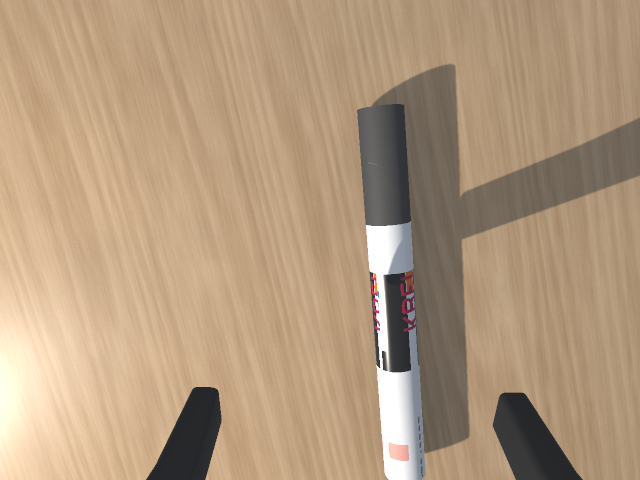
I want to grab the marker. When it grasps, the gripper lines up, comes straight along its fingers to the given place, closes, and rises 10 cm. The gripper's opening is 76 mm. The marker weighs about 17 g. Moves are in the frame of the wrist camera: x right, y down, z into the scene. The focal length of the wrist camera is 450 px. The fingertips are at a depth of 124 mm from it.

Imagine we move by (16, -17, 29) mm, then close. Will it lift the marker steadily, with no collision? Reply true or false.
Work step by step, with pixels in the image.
Open fingertips: (286, 324) and (509, 328)
Their height above the table: 23 mm
Way in: clear.
Between the pads: nothing. They close 5 mm short of it.
Answer: false
